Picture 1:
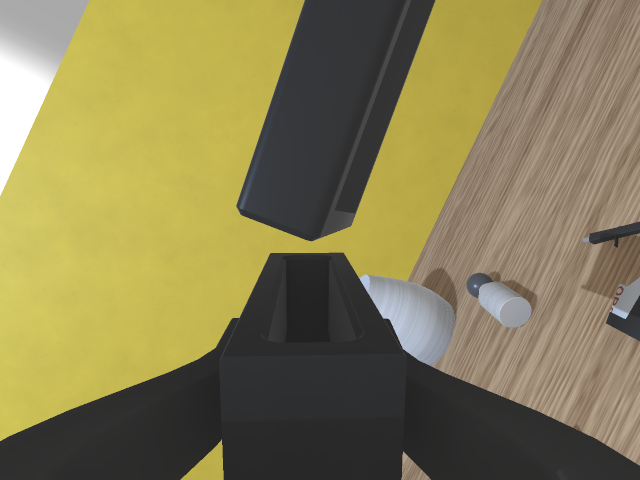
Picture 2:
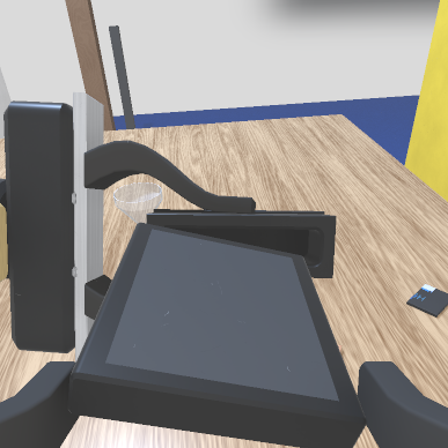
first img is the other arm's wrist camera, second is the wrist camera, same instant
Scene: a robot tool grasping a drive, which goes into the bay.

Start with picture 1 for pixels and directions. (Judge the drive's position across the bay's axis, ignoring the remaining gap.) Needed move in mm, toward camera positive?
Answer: -9 mm

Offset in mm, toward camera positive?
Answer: 9 mm

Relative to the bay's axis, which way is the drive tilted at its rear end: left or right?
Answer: right

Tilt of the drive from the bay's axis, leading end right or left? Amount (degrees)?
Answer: left, 19.7°

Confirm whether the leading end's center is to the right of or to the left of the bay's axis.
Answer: right

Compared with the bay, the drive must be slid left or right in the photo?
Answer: Left

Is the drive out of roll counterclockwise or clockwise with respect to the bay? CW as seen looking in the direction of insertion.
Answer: clockwise

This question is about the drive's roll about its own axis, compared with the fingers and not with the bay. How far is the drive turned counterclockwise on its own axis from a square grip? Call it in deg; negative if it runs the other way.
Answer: -13.4

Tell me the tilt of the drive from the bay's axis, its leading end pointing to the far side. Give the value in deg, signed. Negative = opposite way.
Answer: -1.3

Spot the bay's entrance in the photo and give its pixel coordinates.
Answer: [309, 282]

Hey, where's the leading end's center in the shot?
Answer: [314, 223]

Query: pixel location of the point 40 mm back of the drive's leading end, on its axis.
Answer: [377, 48]

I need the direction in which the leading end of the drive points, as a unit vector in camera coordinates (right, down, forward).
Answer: [-0.34, 0.93, 0.11]

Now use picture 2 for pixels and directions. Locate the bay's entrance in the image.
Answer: [241, 246]

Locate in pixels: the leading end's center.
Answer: [219, 252]

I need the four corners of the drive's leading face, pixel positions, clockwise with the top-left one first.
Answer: [139, 223], [301, 256], [293, 279], [135, 248]

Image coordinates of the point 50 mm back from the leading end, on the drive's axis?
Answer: [219, 327]

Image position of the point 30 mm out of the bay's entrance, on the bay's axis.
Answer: [244, 254]

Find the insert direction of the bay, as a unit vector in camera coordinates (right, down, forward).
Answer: [-0.01, -0.17, 0.98]

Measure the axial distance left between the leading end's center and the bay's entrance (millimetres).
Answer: 16 mm

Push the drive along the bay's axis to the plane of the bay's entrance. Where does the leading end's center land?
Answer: [219, 248]

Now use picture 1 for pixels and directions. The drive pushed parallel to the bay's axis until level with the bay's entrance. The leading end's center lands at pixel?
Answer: [313, 292]

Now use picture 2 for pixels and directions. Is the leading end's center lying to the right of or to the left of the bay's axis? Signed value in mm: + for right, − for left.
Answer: -9
